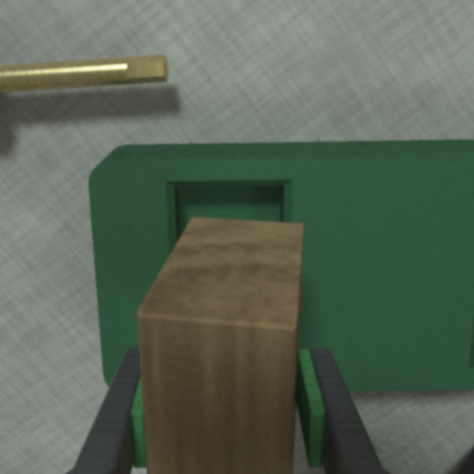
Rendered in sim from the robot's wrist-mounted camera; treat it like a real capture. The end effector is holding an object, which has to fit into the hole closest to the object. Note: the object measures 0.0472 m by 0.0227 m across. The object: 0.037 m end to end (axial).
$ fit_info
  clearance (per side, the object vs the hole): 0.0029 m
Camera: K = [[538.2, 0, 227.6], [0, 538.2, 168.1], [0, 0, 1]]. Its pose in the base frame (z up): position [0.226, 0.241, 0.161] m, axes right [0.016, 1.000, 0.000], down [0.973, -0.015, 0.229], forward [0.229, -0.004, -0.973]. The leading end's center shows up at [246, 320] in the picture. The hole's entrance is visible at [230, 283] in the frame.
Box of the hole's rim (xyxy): [173, 187, 284, 371]
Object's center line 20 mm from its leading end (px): [232, 382]
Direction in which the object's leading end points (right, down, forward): [0.16, -0.29, 0.94]
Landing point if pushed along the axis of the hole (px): [243, 267]
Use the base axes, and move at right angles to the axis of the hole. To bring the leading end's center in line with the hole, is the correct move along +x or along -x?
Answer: +x
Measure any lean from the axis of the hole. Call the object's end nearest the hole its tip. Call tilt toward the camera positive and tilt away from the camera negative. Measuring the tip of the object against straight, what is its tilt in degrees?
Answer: +4°
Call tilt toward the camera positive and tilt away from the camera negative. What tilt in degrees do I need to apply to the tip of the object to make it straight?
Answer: -4°
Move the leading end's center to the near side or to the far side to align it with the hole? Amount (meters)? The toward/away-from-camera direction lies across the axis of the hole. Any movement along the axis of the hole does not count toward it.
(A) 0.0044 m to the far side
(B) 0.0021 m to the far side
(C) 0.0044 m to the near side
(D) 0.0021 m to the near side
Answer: A
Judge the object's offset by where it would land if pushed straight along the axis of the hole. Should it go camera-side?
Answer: No.
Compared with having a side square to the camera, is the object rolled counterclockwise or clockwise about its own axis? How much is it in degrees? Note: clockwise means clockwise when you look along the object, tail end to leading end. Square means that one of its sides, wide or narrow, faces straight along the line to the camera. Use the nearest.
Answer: 11° counterclockwise
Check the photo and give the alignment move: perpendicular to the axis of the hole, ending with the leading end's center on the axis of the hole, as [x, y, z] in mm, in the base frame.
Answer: [4.4, -3.4, 0.0]
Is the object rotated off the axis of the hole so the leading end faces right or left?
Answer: Right
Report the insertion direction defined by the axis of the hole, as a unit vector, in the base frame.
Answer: [0.00, 0.00, -1.00]
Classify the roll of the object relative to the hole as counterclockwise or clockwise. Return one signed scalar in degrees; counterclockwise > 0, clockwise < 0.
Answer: -1
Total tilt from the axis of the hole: 10°
